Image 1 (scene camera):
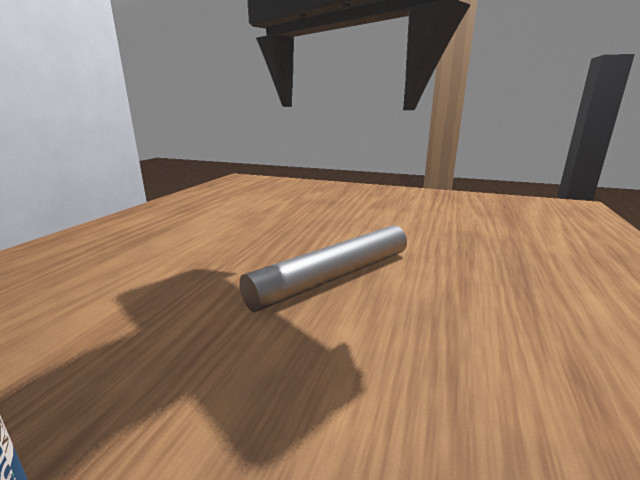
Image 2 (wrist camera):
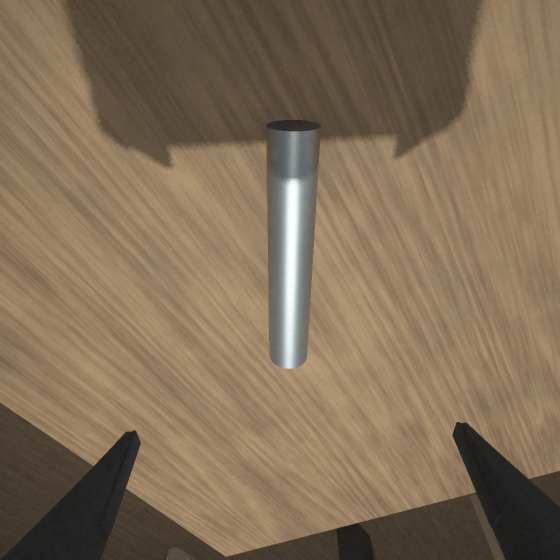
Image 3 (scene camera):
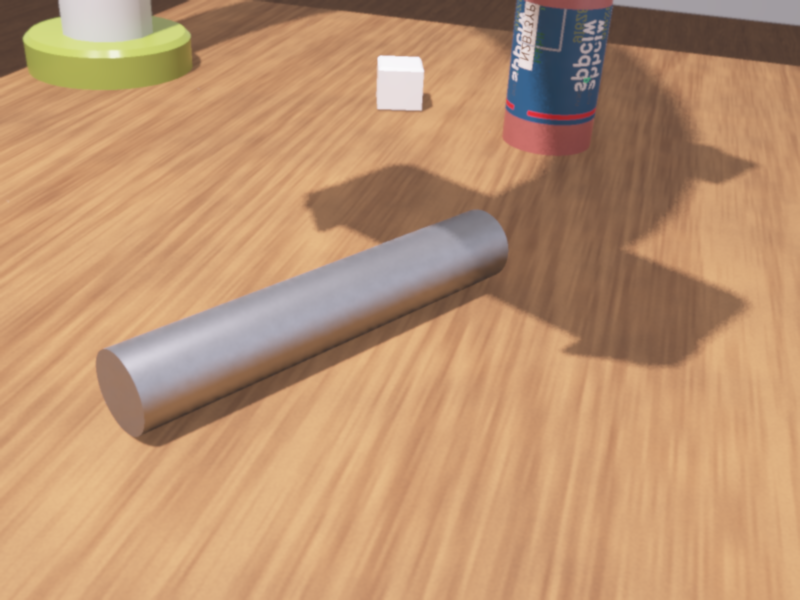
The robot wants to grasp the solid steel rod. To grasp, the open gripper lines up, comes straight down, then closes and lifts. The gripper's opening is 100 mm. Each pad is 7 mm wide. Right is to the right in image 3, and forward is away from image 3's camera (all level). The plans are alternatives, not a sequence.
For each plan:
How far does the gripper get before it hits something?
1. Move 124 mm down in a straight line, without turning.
About 118 mm
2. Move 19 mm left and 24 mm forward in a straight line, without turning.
All the way
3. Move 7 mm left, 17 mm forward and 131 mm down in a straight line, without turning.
About 119 mm
